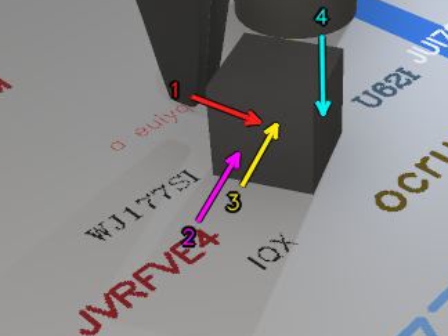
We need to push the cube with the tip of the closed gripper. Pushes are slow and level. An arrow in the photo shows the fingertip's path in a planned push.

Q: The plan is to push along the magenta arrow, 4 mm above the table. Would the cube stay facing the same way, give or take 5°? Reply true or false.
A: false
